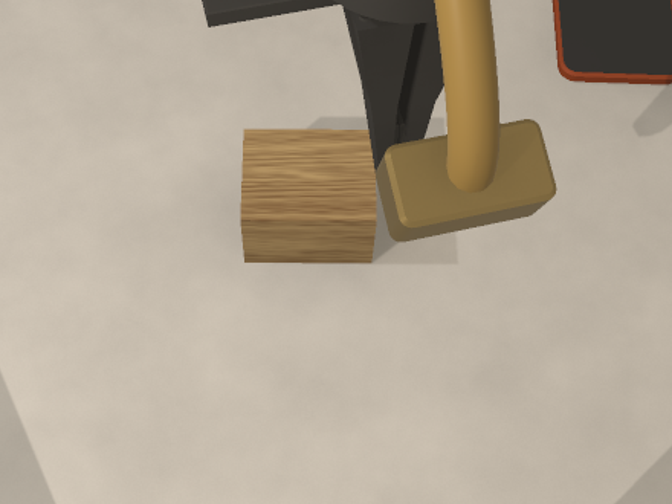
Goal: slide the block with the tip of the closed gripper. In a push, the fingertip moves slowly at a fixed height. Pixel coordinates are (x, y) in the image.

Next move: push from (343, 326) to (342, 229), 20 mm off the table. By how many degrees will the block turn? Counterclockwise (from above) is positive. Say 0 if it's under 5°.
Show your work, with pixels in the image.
In the image, it goes mostly up.
The center of mass is at (308, 197).
The push's line passes right of the center of mass.
Pushing up, right of the center of mass, turns it counterclockwise.
Answer: 18
